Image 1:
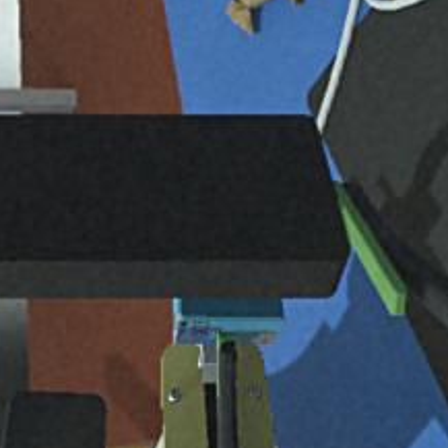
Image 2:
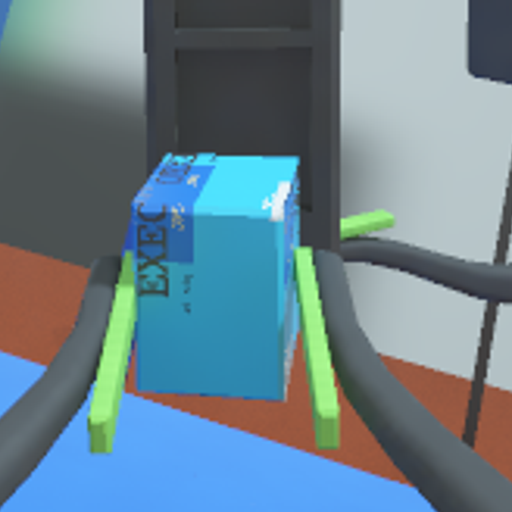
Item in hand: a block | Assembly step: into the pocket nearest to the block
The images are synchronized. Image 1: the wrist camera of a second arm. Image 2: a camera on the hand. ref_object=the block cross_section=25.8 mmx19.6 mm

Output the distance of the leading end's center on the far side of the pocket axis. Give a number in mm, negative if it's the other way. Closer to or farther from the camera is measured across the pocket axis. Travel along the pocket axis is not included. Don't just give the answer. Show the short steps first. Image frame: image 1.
Image 1: leading end at (228, 277), pocket at (200, 224)
Image 2: leading end at (234, 236), pocket at (244, 131)
Let g be the gap along the axis, d the offset away from image 1's camera, and s the offset to the right in image 1
s ≈ 7.8 mm
In image 1 it looks 11.6 mm out along the axis: 0.54 g - 0.84 d + 0.04 s = 11.6
In image 2 it looks -2.4 mm across the axis (right is positive): -0.99 d + 0.15 s = -2.4
Solving: g = 26.5 mm, d = 3.6 mm
So: 3.6
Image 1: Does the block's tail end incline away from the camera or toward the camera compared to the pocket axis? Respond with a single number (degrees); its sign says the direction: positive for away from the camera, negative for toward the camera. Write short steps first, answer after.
Leading end at (228, 277)
20 mm back along its center line: (221, 303)
If it were straight, that would be at (222, 315)
The difference has a component of 11.6 px away from the camera
At about 3.68 px/mm, that's 11.6 / 3.68 = 3.2 mm
Its tail end leans asin(3.2 / 20) = 9° that way, so its leading end points toward the camera
So: 9
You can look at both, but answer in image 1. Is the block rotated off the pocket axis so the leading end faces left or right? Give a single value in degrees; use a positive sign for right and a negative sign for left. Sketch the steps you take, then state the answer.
Leading end at (228, 277)
20 mm back along its center line: (221, 303)
If it were straight, that would be at (222, 315)
The difference has a component of 2.6 px left
At about 3.75 px/mm, that's 2.6 / 3.75 = 0.7 mm
Its tail end leans asin(0.7 / 20) = 2° that way, so its leading end points right
So: 2
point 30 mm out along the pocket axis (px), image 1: (194, 292)
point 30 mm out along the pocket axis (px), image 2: (247, 190)
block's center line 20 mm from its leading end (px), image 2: (210, 297)
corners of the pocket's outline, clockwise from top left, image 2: (175, 49), (311, 47), (312, 211), (178, 214)
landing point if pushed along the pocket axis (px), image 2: (233, 177)
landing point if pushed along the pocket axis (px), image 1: (237, 215)
